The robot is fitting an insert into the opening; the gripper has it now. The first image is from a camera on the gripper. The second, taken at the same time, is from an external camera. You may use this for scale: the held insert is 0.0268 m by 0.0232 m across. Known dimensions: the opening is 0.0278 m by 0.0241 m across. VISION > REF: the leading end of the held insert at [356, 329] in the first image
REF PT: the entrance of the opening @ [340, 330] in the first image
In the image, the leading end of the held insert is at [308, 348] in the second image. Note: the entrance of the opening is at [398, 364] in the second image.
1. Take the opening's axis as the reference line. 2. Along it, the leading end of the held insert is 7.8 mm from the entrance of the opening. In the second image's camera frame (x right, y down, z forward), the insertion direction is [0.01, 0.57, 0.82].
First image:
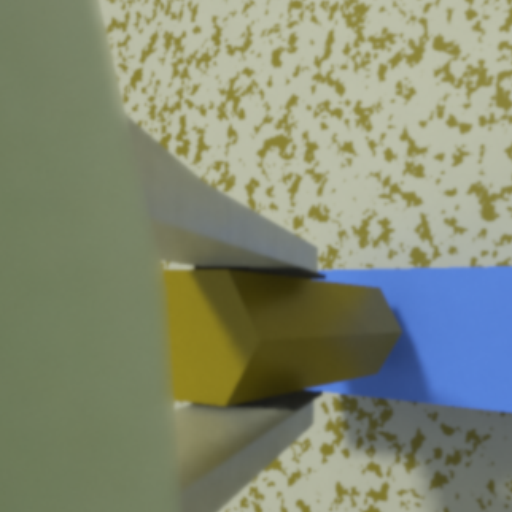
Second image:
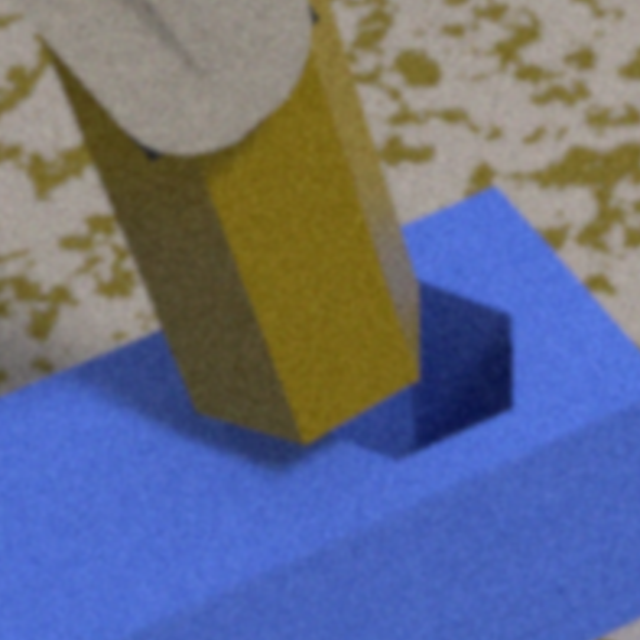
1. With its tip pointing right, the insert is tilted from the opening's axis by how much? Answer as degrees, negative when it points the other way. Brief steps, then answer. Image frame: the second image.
Tip at [308, 348]
20 mm back along its center line: [256, 204]
If it were straight, that would be at [289, 199]
The difference has a component of 33.9 px left
At about 10.3 px/mm, that's 33.9 / 10.3 = 3.3 mm
Its rear end leans asin(3.3 / 20) = 9° that way, so its tip points right
Final answer: 9

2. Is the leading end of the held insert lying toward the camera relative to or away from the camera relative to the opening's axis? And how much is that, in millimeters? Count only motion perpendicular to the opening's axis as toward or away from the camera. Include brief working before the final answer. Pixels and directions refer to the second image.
The second image: tip at [308, 348], opening at [398, 364]
The first image: tip at [356, 329], opening at [340, 330]
Let g be the gap along the axis, d the offset away from the second image's camera, and s the offset to the right in the second image
s ≈ -9.2 mm
In the second image it looks 2.4 mm out along the axis: 0.71 g + 0.7 d + 0.01 s = 2.4
In the first image it looks -0.7 mm across the axis (down is positive): 0.93 d - 0.37 s = -0.7
Solving: g = 7.9 mm, d = -4.4 mm
Final answer: 4.4 mm toward

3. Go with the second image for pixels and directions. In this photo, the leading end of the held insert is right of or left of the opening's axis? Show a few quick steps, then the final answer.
Tip at [308, 348], opening at [398, 364]
Gap along the axis ≈ 7.8 mm
Pushed straight in, it lands at [315, 402]
Its miss has a component of 87.5 px left
Scale that way ≈ 9.53 px/mm
Offset = 87.5 / 9.53 = 9.2 mm
Final answer: Left
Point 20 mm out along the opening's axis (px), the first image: [299, 326]
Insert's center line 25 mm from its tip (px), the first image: [313, 331]
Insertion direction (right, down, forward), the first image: [0.56, 0.05, 0.83]
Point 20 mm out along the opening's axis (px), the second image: [385, 221]
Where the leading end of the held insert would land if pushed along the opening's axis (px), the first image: [370, 331]
